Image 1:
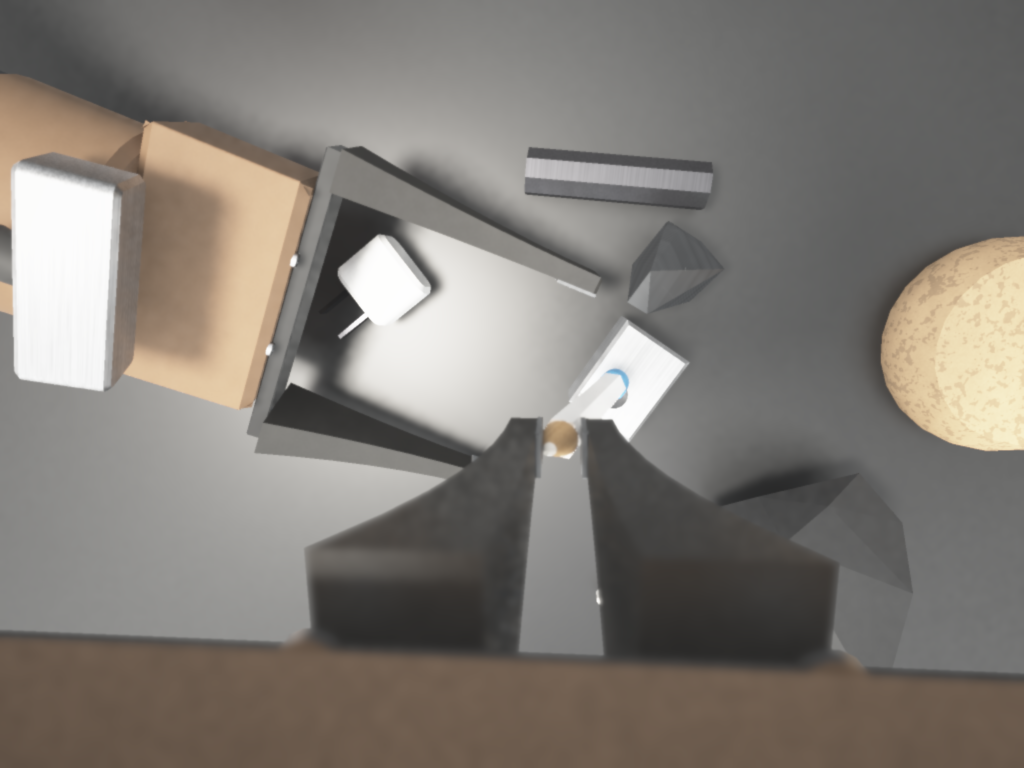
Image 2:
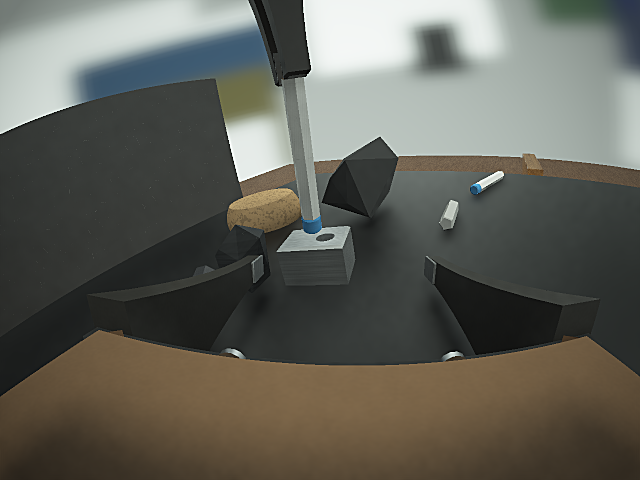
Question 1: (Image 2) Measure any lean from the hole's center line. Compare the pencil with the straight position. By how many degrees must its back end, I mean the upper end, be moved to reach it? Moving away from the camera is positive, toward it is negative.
+14°

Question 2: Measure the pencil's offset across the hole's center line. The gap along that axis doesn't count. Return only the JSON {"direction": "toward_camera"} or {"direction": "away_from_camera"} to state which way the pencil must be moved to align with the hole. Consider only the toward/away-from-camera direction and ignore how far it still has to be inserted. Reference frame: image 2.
{"direction": "away_from_camera"}

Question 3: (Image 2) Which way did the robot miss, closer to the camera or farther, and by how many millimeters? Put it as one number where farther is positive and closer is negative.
-1.8 mm

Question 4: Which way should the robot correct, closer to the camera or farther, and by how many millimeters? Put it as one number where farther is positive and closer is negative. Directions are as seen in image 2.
+1.8 mm

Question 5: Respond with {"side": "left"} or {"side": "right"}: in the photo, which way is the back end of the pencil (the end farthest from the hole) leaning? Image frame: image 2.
{"side": "right"}

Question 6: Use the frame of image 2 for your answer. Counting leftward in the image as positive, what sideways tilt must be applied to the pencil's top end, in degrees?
4°

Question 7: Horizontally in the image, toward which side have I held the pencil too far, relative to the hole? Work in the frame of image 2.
The left.

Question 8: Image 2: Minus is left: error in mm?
-6.2 mm
